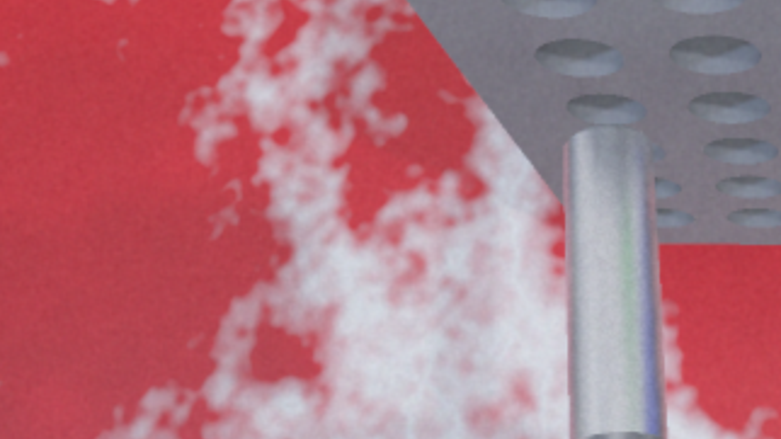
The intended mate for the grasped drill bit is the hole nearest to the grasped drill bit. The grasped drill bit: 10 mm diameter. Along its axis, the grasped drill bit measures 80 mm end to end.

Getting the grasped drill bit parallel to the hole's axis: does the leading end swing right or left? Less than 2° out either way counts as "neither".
Right

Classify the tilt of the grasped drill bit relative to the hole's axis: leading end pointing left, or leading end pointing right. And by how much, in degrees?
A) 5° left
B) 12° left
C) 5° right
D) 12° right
A

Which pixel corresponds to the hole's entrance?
(579, 58)

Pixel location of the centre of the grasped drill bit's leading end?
(608, 142)

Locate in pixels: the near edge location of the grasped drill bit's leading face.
(609, 123)

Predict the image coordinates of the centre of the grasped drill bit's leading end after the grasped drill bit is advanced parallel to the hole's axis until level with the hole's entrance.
(613, 57)

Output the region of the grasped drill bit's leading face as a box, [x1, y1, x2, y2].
[572, 123, 644, 160]

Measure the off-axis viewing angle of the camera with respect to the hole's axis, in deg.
66°

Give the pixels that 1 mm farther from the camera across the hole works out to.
3.6

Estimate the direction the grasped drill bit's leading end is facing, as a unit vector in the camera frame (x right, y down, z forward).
[-0.04, -0.93, 0.37]

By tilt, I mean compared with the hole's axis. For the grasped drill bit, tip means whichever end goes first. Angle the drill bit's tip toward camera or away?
toward

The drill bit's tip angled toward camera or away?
away

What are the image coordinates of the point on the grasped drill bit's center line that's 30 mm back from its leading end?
(617, 399)

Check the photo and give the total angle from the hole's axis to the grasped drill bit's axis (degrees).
11°
